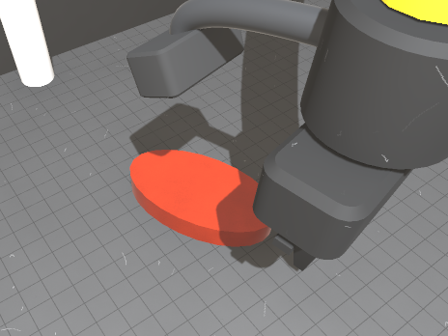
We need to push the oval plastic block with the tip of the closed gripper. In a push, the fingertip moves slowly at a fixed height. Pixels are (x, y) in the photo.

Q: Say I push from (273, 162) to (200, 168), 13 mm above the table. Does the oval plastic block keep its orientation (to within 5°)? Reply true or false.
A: false

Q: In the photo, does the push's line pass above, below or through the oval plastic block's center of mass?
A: Above it
